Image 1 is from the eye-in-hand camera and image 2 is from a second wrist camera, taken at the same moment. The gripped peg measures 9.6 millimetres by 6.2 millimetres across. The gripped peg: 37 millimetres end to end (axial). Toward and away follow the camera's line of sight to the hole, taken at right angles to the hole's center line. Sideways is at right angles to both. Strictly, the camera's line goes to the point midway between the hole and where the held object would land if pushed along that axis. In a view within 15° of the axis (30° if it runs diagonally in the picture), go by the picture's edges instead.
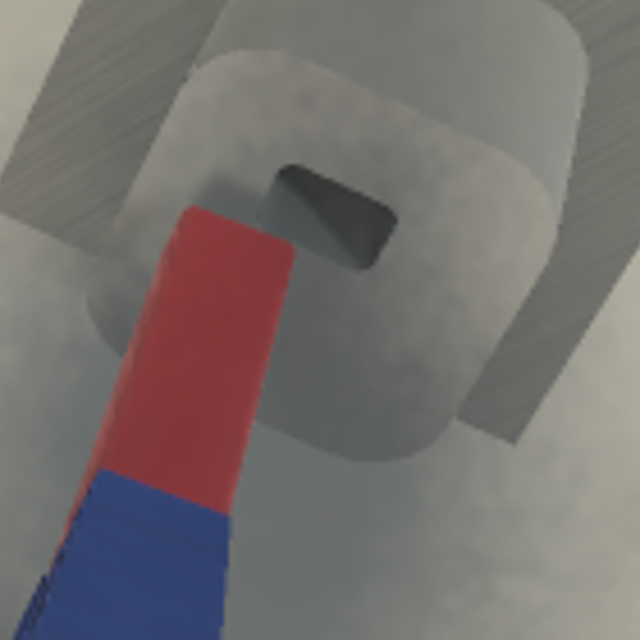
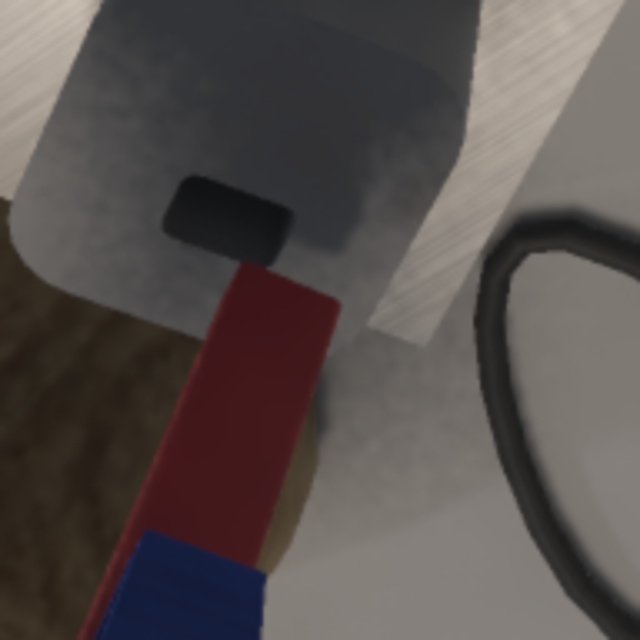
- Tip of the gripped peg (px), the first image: (228,253)
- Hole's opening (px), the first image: (326,218)
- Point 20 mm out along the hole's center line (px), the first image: (258,400)
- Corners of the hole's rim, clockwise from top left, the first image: (284,158), (403,213), (367,277), (250,223)
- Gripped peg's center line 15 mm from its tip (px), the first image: (185,396)
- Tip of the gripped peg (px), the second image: (280,305)
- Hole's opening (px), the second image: (228,222)
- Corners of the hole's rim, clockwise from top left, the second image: (186,170), (301,212), (270,273), (155,232)
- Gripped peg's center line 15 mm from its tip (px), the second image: (228,444)
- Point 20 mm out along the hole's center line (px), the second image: (176,393)
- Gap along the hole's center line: 7.8 mm
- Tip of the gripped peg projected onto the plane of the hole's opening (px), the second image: (296,243)
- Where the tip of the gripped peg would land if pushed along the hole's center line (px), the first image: (256,189)
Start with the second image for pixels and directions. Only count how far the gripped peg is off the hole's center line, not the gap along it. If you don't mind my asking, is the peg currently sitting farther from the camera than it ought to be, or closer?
farther
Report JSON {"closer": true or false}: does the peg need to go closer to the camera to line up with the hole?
{"closer": true}
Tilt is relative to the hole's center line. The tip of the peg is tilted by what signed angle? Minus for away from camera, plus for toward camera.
+2°
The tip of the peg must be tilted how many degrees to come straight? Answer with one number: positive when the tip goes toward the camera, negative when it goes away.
-2°
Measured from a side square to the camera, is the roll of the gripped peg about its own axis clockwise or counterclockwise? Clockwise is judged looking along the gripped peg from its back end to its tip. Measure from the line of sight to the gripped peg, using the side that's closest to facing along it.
Clockwise
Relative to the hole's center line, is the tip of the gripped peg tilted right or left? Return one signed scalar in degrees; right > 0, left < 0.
+5
